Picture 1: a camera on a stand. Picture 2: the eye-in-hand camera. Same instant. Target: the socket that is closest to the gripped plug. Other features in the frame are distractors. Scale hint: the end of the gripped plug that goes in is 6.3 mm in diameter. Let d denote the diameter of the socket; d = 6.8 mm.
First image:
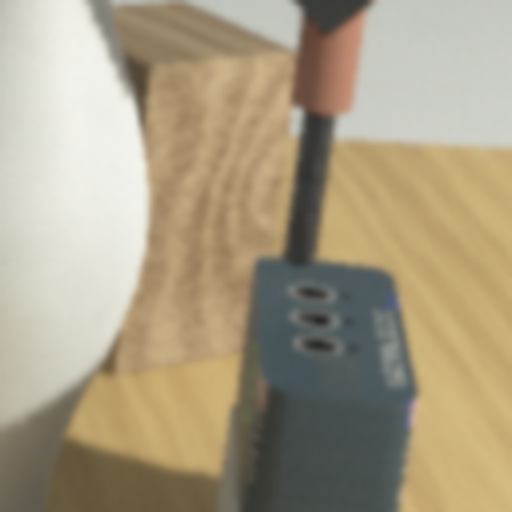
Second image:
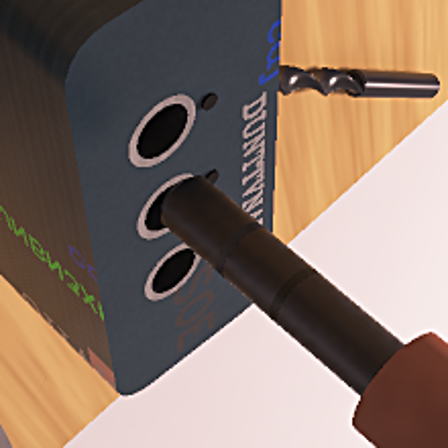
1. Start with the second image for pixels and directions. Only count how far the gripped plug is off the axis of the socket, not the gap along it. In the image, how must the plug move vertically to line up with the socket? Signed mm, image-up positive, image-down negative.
+3.8 mm

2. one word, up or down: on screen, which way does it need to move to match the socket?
up

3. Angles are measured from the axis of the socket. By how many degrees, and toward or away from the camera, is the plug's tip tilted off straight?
2 degrees, away from the camera.

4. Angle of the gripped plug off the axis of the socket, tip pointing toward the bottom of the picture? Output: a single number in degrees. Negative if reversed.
1

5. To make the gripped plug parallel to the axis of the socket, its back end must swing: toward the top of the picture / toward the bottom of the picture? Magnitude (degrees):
Down, 1 degree
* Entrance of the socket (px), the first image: (311, 293)
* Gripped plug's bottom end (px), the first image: (298, 263)
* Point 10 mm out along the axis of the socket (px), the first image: (319, 243)
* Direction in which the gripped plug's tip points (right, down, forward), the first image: [-0.11, 0.95, 0.28]
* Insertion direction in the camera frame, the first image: [-0.10, 0.94, 0.33]
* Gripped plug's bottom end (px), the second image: (179, 196)
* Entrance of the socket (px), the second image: (162, 131)
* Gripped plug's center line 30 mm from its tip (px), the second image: (396, 381)
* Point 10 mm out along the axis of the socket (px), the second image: (228, 190)
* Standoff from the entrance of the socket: 6.3 mm
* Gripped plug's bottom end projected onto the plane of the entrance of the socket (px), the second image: (137, 159)
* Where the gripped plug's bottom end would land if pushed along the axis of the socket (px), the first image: (294, 294)
